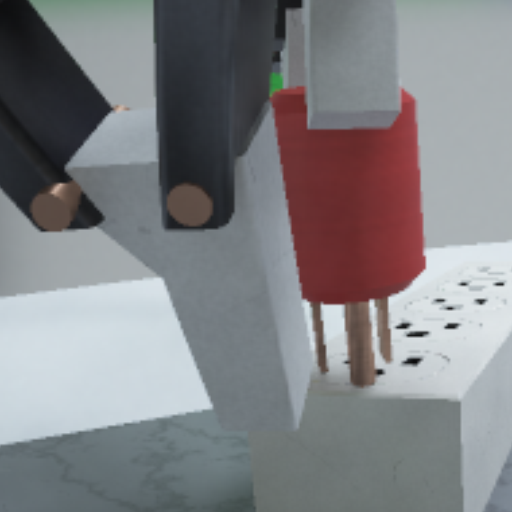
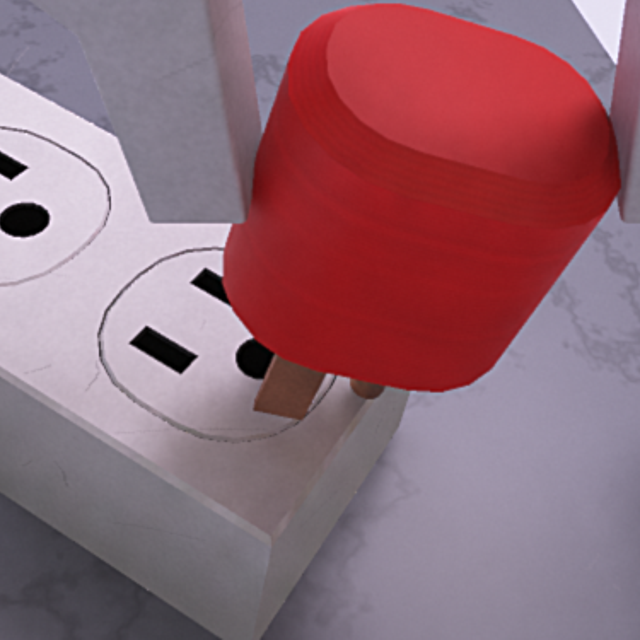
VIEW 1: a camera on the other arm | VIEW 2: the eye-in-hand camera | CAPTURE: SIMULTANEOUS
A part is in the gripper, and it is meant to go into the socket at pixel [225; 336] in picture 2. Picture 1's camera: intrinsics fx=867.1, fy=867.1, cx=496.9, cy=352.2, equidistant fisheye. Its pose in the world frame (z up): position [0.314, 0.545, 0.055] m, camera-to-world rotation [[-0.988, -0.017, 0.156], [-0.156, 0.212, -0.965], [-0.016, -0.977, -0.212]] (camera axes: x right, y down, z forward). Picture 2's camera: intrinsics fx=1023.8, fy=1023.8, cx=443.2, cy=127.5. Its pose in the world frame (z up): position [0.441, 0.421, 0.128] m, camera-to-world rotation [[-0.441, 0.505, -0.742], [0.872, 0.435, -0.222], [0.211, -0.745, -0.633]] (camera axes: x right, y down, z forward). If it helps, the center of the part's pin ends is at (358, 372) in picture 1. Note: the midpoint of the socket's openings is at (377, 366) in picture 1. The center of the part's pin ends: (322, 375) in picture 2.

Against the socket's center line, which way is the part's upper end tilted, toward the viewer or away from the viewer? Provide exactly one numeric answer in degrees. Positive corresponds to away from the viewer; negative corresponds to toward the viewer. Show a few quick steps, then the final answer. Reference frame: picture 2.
Bottom at (322, 375)
50 mm back along its center line: (459, 114)
If it were straight, that would be at (391, 76)
The difference has a component of 20.8 px toward the viewer
At about 6.31 px/mm, that's 20.8 / 6.31 = 3.3 mm
Its upper end leans asin(3.3 / 50) = 4° that way, so its bottom points away from the viewer
=> -4

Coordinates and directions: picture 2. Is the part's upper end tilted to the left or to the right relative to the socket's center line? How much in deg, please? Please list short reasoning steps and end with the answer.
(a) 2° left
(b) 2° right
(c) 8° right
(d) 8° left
Bottom at (322, 375)
50 mm back along its center line: (459, 114)
If it were straight, that would be at (391, 76)
The difference has a component of 71.2 px to the right
At about 10.1 px/mm, that's 71.2 / 10.1 = 7.0 mm
Its upper end leans asin(7.0 / 50) = 8° that way, so its bottom points to the left
=> c

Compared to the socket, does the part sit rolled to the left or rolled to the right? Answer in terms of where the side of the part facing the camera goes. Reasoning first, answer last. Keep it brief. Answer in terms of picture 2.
Across its bottom, its midline runs from (261, 362) to (382, 388)
Matched to the socket, that would run from (271, 339) to (374, 412)
So it's rolled about 27° to the right
=> Right

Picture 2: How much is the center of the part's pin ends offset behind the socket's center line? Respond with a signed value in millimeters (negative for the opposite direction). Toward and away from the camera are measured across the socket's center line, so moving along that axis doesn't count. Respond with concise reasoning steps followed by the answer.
Picture 2: bottom at (322, 375), socket at (225, 336)
Picture 1: bottom at (358, 372), socket at (377, 366)
Let g be the gap along the axis, d the offset away from picture 2's camera, and s the offset to the right in picture 2
s ≈ 13.5 mm
In picture 2 it looks -3.9 mm out along the axis: 0.61 g + 0.79 d - 0.06 s = -3.9
In picture 1 it looks -1.0 mm out along the axis: 0.97 g + 0.03 d - 0.22 s = -1.0
Solving: g = 2.2 mm, d = -5.6 mm
=> -5.6
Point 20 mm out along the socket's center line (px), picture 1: (372, 269)
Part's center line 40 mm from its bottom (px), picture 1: (339, 163)
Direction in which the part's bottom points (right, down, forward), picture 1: [0.04, 0.93, 0.36]
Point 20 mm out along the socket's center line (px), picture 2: (237, 235)
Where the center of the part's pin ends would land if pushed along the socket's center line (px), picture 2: (320, 385)
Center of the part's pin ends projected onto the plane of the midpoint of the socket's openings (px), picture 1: (359, 383)
